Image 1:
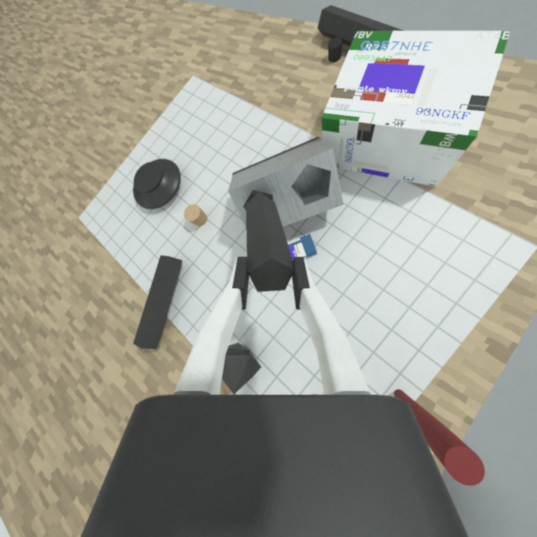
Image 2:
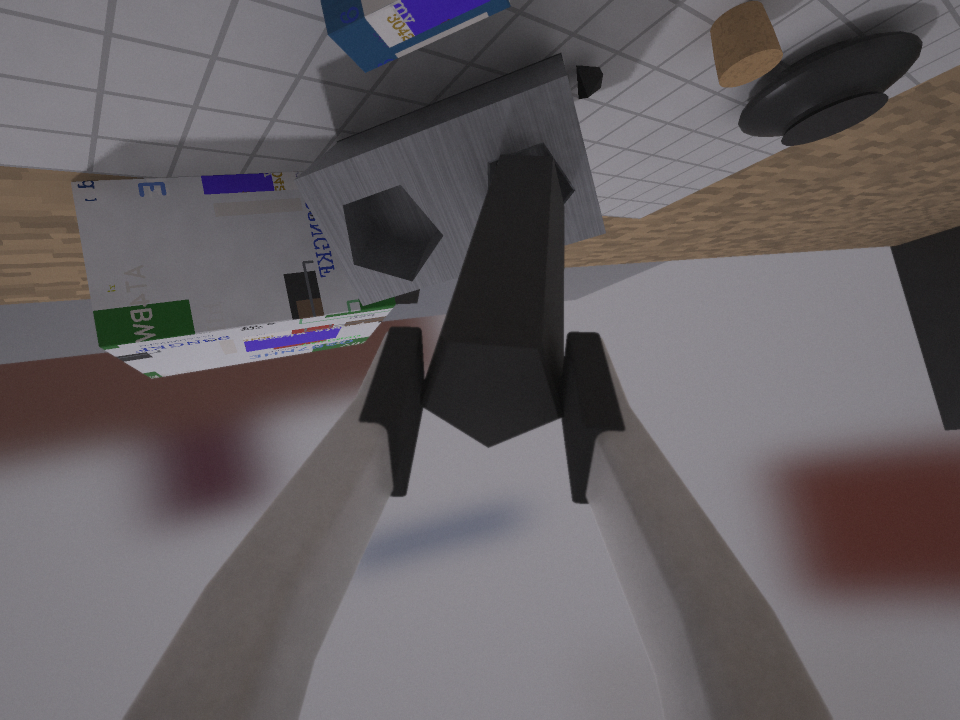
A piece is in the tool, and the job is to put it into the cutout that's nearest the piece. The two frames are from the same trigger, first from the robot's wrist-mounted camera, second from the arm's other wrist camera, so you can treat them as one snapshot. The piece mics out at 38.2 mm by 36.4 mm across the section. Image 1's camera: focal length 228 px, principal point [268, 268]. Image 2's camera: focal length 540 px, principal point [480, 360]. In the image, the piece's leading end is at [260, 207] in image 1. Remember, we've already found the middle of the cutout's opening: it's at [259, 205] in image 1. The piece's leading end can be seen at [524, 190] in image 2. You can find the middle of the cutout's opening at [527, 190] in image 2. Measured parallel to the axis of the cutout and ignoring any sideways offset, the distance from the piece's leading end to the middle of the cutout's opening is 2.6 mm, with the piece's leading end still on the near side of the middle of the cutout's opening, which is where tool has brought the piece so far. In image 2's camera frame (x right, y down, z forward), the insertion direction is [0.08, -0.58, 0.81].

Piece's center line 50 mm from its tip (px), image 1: [263, 223]
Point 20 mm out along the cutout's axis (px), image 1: [259, 211]
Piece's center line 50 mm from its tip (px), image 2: [517, 233]
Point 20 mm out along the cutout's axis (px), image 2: [526, 205]
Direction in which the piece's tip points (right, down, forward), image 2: [0.13, -0.59, 0.80]
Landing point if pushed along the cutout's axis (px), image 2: [524, 188]
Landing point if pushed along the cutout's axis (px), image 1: [260, 206]
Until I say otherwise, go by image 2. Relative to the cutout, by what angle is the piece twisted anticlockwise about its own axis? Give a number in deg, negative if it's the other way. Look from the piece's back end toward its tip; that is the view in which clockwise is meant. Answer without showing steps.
-20.8
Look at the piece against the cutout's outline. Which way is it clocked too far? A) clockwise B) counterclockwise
A
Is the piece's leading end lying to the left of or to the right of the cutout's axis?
Left
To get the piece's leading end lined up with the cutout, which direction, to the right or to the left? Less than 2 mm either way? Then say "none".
none
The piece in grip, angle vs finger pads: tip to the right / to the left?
Right
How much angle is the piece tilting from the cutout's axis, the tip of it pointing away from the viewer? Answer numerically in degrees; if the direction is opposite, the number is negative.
-1.0
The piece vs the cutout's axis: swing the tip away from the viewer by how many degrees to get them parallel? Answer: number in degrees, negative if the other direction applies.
1.0
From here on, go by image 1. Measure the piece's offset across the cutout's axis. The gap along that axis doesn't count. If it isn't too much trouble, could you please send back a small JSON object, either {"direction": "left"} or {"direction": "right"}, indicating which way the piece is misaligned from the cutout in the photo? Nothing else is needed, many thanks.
{"direction": "right"}
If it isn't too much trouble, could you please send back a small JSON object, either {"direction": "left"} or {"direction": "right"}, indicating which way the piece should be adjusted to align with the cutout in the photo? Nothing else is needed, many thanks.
{"direction": "left"}
